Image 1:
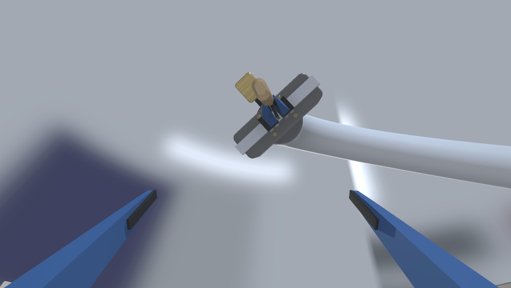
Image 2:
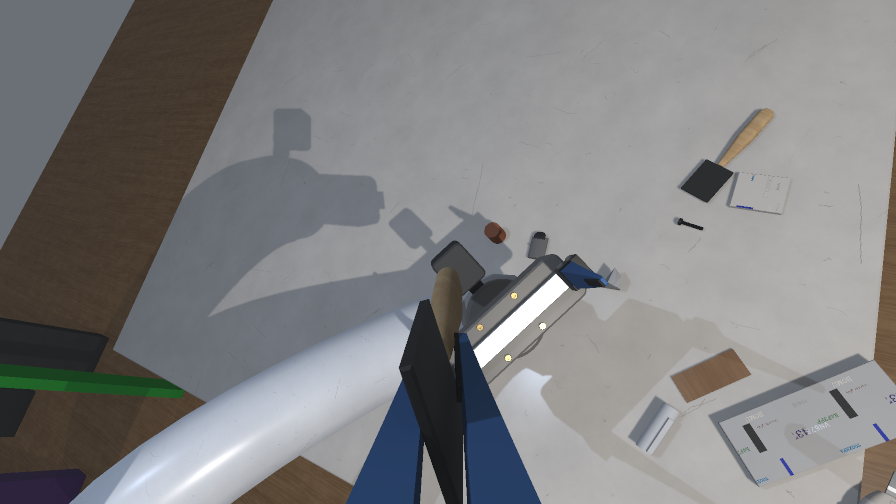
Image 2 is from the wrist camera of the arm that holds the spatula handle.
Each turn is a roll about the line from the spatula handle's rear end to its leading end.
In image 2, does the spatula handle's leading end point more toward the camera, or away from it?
Away

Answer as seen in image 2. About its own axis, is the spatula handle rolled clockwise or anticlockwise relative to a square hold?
Anticlockwise

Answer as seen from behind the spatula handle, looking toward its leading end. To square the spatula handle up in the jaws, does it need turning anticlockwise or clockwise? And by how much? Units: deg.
Clockwise, 17°

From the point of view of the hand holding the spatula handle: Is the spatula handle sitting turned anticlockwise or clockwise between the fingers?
Anticlockwise

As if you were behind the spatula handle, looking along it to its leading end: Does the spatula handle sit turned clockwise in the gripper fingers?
No
